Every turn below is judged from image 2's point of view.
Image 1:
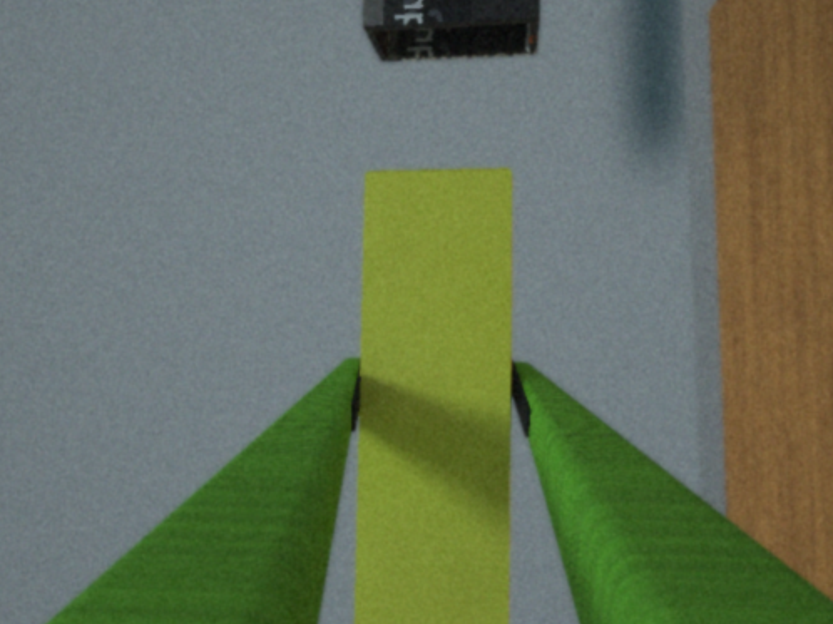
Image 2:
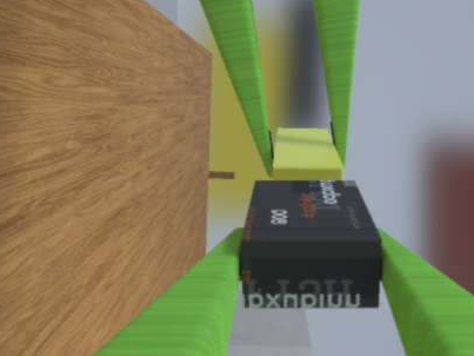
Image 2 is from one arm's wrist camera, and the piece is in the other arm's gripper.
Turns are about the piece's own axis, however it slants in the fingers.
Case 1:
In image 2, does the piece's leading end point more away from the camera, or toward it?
toward
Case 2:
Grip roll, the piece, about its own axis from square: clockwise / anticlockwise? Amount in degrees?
9° clockwise
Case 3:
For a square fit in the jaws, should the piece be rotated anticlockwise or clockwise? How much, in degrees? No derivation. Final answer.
9° anticlockwise
